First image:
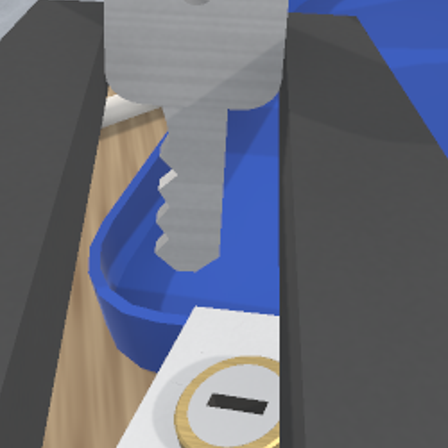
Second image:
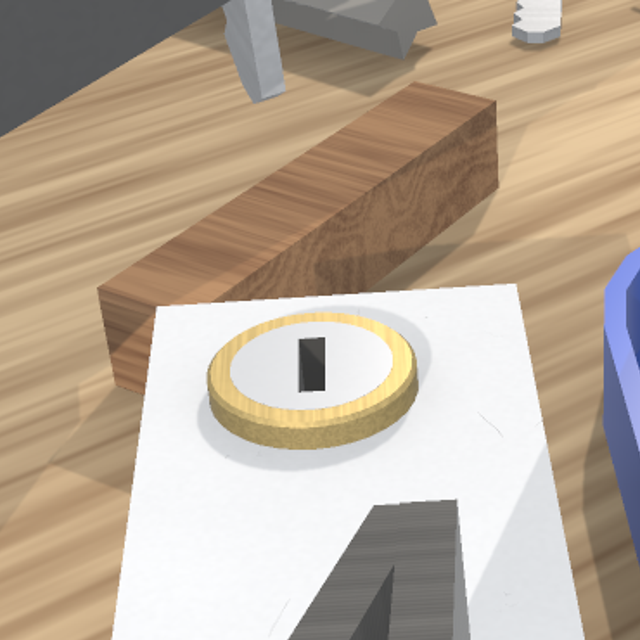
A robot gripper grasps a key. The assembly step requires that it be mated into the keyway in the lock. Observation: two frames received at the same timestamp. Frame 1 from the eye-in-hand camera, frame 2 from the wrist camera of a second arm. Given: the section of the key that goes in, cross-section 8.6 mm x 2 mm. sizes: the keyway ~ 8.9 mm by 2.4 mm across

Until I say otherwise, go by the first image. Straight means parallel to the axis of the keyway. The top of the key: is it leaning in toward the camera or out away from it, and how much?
In toward the camera, 12 degrees
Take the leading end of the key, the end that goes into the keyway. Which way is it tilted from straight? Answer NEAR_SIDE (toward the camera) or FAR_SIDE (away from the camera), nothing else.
FAR_SIDE
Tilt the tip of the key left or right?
Right
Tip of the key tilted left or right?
Left
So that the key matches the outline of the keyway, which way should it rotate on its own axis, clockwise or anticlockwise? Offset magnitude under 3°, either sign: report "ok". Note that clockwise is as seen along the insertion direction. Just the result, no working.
Clockwise
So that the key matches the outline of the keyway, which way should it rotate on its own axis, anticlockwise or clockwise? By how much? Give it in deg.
20° clockwise
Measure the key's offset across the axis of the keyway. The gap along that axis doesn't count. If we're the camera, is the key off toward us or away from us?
toward us
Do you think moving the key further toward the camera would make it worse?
Yes
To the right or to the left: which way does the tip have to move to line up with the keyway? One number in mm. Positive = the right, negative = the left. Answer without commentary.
1.1
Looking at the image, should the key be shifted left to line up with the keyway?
No
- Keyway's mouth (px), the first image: (237, 404)
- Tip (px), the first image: (186, 265)
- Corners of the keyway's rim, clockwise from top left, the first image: (212, 393), (268, 401), (262, 415), (205, 406)
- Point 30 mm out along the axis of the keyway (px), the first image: (186, 234)
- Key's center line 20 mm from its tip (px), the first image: (190, 150)
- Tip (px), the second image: (259, 90)
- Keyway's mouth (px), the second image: (311, 364)
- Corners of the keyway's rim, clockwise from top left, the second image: (298, 338), (324, 337), (325, 390), (298, 392)
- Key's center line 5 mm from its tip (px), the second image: (250, 42)
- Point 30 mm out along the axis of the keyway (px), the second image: (276, 47)
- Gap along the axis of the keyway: 26.4 mm
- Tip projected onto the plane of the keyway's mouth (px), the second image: (292, 364)
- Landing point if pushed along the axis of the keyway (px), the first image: (231, 413)
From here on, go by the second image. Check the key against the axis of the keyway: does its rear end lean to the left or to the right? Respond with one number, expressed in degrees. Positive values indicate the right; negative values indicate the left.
-3
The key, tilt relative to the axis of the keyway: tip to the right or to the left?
Right
